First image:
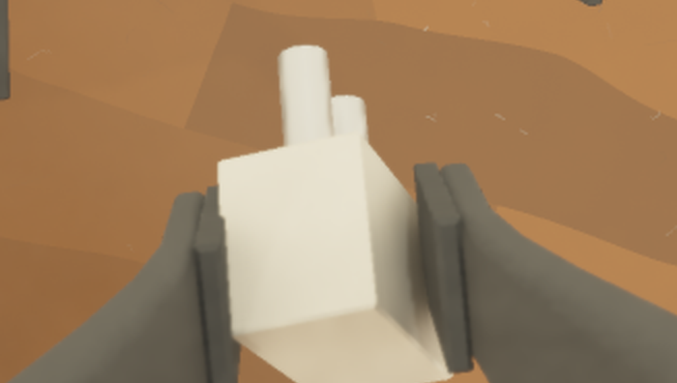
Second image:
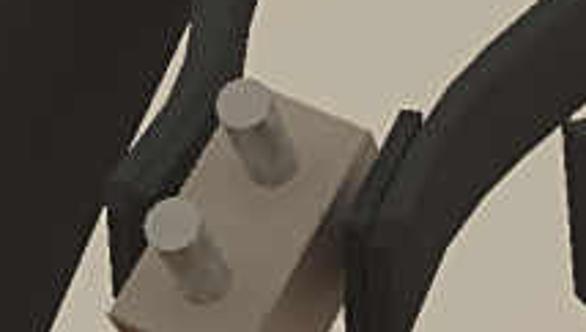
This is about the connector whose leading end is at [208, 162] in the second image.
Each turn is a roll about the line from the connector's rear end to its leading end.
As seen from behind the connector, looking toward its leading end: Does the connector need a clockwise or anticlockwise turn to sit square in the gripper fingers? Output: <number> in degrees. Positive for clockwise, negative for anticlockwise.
16

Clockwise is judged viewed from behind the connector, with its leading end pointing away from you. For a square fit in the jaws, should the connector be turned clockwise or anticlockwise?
clockwise

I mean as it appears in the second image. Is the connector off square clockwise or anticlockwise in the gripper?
clockwise
